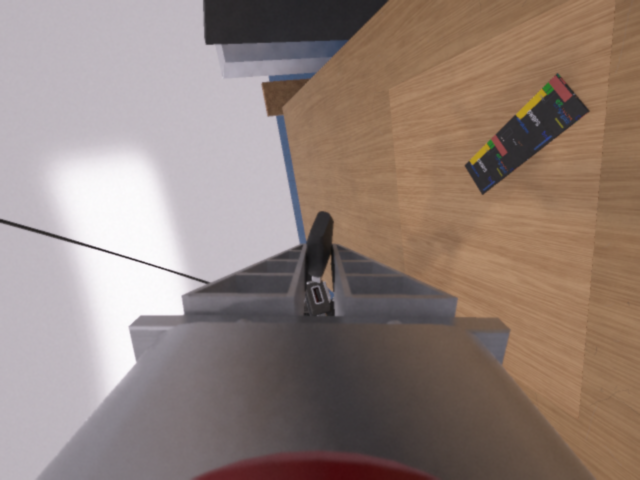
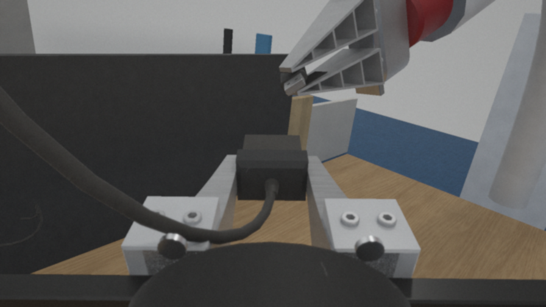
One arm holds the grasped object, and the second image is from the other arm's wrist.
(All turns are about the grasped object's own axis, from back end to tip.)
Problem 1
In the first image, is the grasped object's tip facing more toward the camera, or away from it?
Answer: Away
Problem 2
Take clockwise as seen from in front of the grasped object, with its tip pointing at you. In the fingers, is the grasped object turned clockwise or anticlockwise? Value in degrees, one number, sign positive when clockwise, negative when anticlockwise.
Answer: -19
